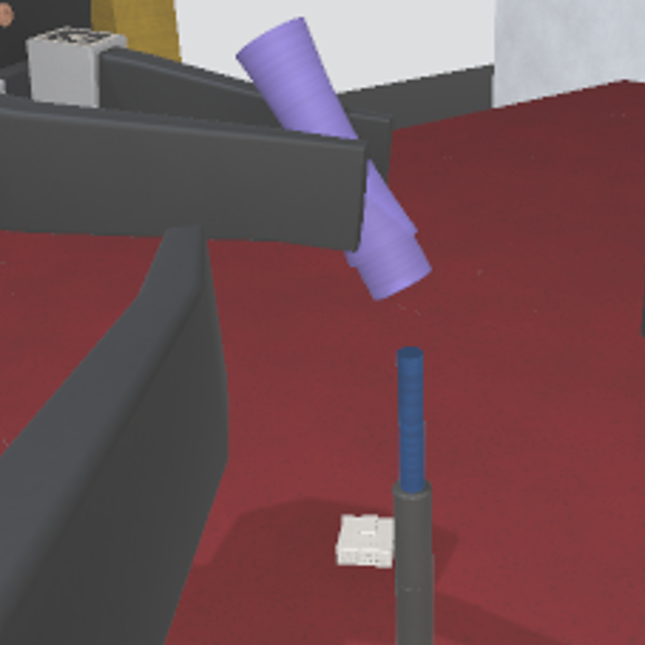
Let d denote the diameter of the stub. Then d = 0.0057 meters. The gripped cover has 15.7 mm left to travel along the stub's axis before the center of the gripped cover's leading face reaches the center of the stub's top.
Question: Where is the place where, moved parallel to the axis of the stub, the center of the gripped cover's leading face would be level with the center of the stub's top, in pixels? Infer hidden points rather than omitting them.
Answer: [404, 352]
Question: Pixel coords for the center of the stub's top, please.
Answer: [410, 352]
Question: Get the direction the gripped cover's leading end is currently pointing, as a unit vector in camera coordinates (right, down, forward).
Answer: [0.48, 0.87, 0.13]
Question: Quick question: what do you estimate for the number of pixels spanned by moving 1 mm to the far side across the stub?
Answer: 2.1
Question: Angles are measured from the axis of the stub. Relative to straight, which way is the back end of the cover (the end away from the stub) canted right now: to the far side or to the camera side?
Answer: Far side
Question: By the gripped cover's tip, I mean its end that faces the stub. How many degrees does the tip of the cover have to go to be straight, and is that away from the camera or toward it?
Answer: 15°, away from the camera
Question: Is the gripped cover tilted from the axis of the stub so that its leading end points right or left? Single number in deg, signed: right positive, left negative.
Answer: +27
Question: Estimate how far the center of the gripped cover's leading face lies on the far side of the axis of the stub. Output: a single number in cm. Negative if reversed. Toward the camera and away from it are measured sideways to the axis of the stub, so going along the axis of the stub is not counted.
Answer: +0.03
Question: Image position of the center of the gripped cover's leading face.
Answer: [403, 284]
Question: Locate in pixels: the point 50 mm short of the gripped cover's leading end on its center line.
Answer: [286, 67]
